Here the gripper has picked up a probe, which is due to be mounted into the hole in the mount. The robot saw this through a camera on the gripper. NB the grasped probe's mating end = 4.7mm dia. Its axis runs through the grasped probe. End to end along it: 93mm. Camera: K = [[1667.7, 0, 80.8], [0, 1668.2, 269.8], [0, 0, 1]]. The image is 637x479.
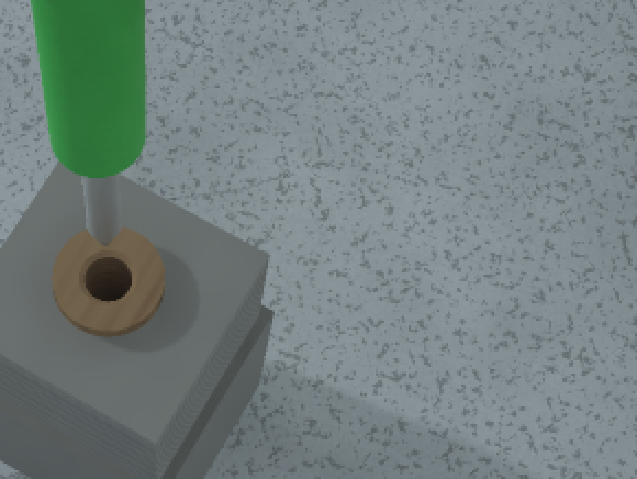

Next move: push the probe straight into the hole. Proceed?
No. Shift the probe 2 mm closer to the camera. Then guide it straight in.
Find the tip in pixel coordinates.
(105, 244)
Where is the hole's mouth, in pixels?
(108, 277)
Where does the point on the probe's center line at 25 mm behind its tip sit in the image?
(100, 171)
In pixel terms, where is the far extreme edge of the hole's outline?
(106, 255)
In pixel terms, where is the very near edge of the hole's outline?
(109, 299)
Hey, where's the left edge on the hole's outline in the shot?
(84, 279)
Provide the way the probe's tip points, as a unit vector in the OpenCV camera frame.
[0.04, 0.35, 0.93]
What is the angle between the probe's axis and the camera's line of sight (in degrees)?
22
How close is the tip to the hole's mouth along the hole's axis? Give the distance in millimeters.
8 mm
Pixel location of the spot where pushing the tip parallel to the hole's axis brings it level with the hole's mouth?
(107, 265)
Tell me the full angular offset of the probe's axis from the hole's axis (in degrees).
0
